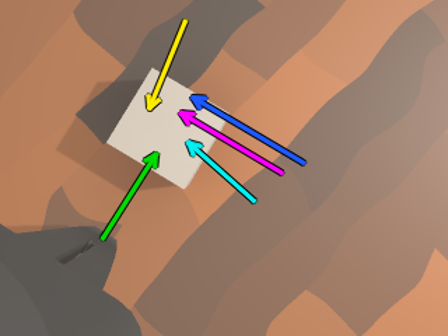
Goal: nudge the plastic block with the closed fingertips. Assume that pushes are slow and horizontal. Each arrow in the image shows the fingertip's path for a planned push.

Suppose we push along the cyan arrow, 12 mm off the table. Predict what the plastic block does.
It slides along with almost no turn.
